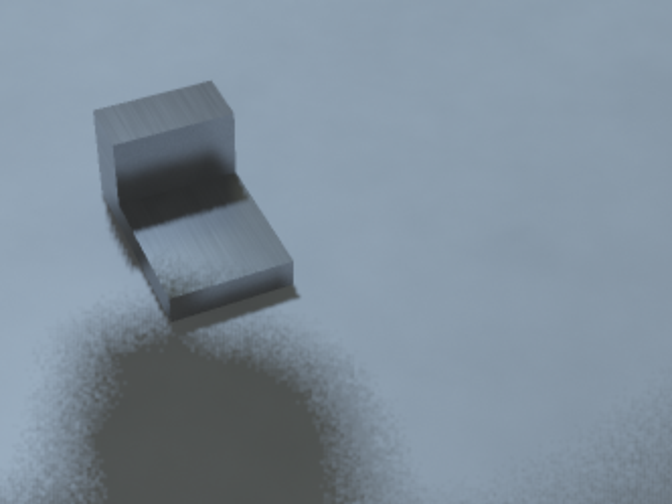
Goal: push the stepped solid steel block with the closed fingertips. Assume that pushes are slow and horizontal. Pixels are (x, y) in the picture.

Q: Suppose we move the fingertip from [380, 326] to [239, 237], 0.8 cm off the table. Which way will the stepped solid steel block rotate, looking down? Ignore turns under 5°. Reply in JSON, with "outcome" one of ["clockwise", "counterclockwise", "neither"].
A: {"outcome": "neither"}

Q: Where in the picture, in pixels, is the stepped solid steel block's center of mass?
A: [181, 189]
